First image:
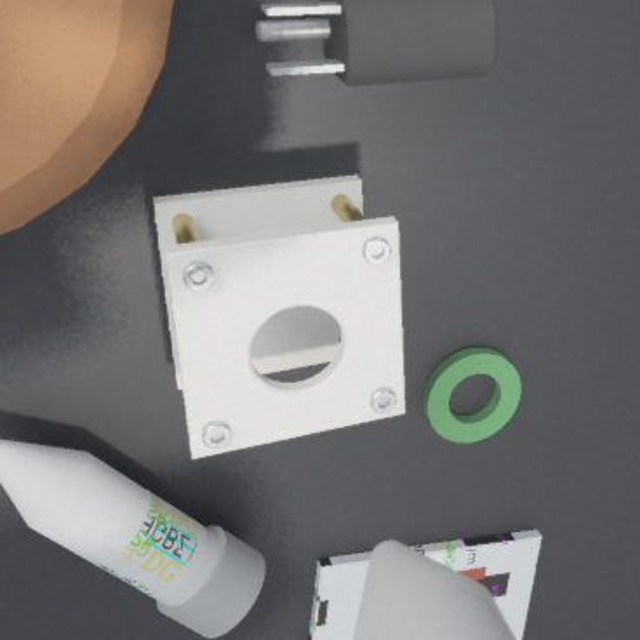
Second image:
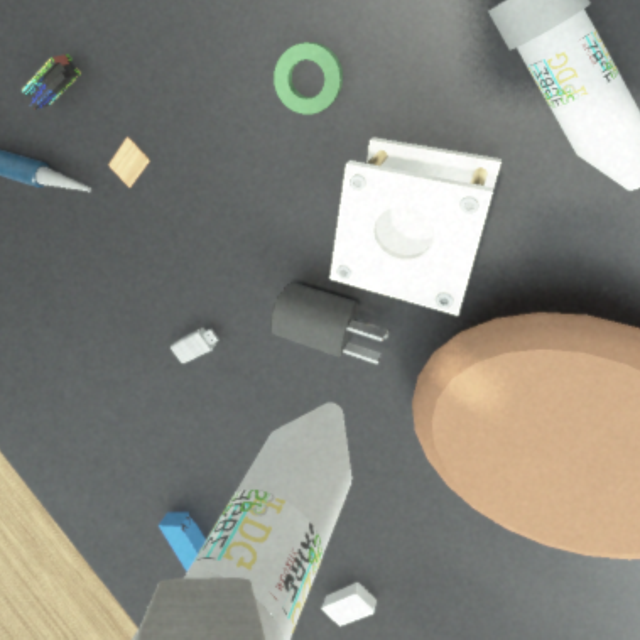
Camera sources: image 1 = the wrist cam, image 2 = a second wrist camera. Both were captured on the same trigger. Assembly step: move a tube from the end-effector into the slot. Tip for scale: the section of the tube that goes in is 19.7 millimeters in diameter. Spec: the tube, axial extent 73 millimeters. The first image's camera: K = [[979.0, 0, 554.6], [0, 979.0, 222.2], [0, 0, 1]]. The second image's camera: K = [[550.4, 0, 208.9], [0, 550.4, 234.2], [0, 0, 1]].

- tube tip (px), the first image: [387, 555]
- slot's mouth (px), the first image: [299, 350]
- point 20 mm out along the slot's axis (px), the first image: [319, 393]
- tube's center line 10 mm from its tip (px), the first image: [408, 601]
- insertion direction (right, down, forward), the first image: [-0.42, -0.33, 0.85]
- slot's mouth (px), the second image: [401, 234]
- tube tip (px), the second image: [333, 410]
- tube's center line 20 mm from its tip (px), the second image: [303, 470]
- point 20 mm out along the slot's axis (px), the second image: [388, 258]
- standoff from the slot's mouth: 84.9 mm
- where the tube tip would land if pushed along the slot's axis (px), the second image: [407, 260]
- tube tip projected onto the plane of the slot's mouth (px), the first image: [278, 312]

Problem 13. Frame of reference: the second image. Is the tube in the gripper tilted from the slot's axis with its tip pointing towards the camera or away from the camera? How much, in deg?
0.0°

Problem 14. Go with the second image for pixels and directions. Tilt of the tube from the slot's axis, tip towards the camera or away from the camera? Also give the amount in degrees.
0.0°

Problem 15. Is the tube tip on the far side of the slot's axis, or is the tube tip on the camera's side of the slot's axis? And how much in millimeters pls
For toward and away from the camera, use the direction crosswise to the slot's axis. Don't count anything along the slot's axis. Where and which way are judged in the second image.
8.7 mm to the far side

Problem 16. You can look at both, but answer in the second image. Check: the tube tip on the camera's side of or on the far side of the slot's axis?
far side

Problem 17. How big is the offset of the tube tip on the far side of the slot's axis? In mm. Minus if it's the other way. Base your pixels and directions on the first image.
-10.6

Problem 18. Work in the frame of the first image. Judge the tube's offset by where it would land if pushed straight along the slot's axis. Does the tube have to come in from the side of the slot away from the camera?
No
